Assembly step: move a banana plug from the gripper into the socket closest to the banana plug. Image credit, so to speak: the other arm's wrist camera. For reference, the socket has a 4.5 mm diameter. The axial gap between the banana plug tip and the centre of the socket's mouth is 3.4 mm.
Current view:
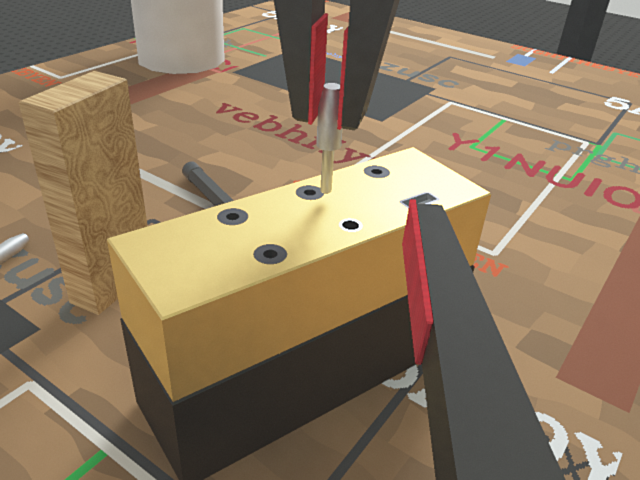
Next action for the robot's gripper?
Move the banana plug 5.6 mm left and 4.6 mm away from the camera. Then push it straight in.
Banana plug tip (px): [325, 191]
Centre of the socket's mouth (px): [309, 192]
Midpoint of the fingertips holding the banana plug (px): [330, 118]
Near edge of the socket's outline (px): [309, 195]
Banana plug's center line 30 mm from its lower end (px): [330, 110]
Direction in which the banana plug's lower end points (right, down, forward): [-0.05, 0.81, 0.58]
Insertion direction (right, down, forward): [-0.05, 0.81, 0.58]
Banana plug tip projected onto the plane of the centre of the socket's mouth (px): [325, 200]
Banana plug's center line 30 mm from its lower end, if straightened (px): [331, 110]
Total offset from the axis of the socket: 7.2 mm
